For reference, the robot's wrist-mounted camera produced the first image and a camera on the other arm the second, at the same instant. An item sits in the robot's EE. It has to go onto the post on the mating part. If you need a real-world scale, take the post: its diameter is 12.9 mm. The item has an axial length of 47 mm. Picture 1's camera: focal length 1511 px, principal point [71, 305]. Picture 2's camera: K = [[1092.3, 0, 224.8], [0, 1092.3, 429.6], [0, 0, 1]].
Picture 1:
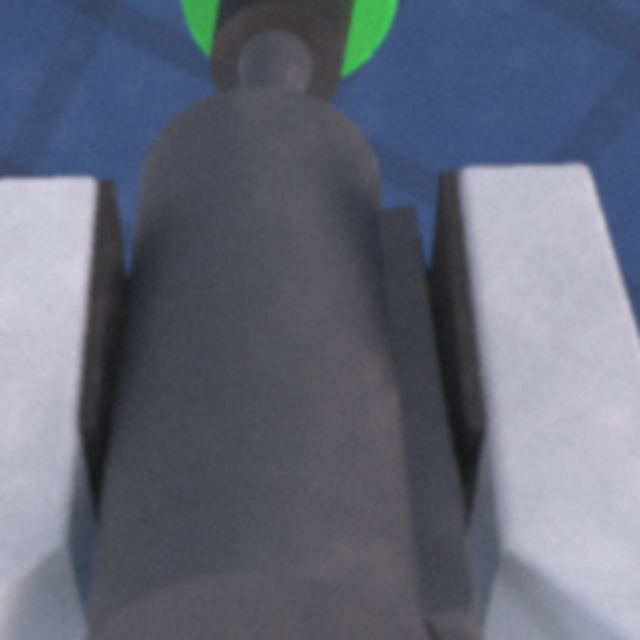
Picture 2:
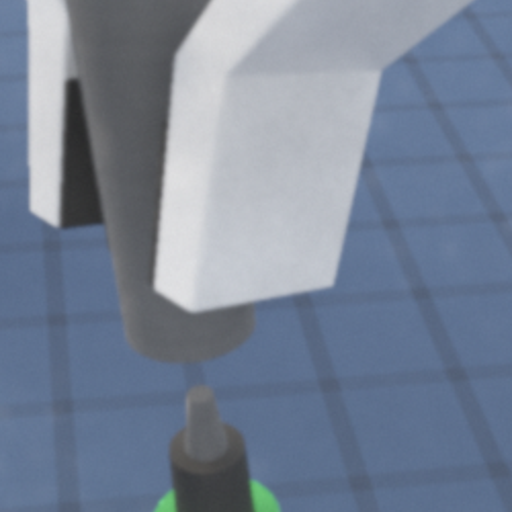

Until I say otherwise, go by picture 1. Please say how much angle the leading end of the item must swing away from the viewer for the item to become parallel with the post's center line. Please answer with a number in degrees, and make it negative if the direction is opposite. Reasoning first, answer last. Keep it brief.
If it were straight, the item would be seen about 30° from end-on
It's seen about 32° from end-on
Its back end leans 32 - 30 = 2° away from the viewer, so its leading end points toward the viewer
So: 2

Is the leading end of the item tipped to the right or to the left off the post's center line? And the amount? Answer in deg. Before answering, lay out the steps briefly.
Leading end at [259, 190]
30 mm back along its center line: [258, 462]
If it were straight, that would be at [218, 441]
The difference has a component of 43.9 px to the right
At about 17.03 px/mm, that's 43.9 / 17.03 = 2.6 mm
Its back end leans asin(2.6 / 30) = 5° that way, so its leading end points to the left
So: left, 5 deg
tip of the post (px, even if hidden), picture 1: [266, 118]
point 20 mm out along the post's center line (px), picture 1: [244, 247]
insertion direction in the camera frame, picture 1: [0.18, -0.55, 0.81]
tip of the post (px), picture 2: [199, 394]
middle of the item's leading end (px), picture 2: [190, 328]
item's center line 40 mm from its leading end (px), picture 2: [152, 32]
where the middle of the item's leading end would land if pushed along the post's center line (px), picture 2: [199, 392]
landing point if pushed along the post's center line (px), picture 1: [270, 120]
